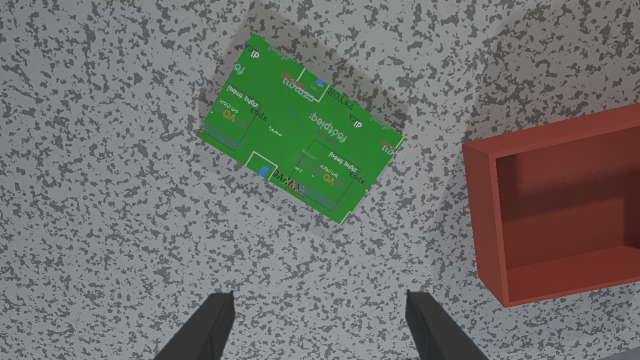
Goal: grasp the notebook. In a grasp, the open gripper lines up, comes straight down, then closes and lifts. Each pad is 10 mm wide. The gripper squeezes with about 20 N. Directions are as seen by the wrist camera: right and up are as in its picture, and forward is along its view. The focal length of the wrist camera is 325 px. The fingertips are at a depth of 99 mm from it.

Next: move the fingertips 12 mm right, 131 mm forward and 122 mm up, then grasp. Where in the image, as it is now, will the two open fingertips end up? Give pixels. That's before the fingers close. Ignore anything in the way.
[300, 61] and [373, 60]

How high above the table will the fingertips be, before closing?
3 mm

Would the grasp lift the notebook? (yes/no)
no
